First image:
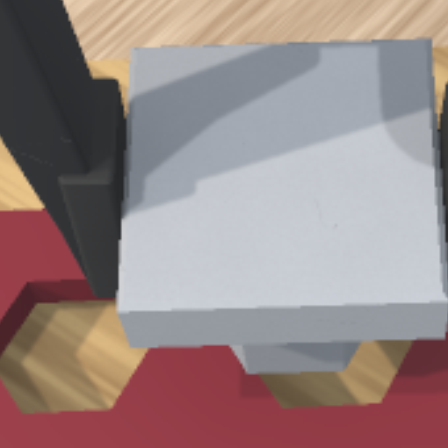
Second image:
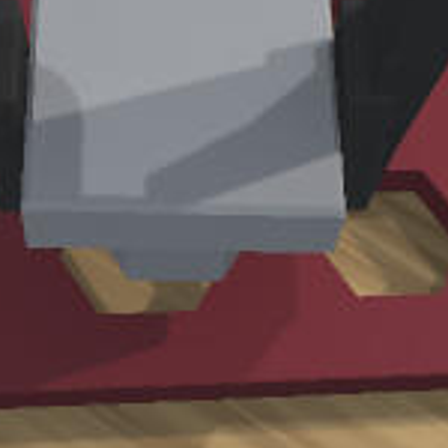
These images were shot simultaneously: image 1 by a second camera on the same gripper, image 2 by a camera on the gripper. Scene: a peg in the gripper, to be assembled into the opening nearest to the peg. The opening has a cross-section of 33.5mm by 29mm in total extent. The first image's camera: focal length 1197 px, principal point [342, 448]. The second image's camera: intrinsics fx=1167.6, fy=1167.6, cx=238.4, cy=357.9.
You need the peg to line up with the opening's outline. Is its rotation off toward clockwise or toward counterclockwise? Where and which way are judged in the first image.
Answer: It's off toward clockwise.
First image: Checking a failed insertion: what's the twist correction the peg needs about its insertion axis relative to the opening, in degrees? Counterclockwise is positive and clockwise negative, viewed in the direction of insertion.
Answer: 2.3°
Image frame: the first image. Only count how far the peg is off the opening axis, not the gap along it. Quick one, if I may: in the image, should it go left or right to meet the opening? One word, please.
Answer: right
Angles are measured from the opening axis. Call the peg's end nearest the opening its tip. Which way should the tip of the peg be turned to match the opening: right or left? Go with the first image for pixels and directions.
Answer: Left
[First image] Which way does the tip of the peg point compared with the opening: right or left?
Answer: Right
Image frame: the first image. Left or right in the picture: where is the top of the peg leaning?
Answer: Left
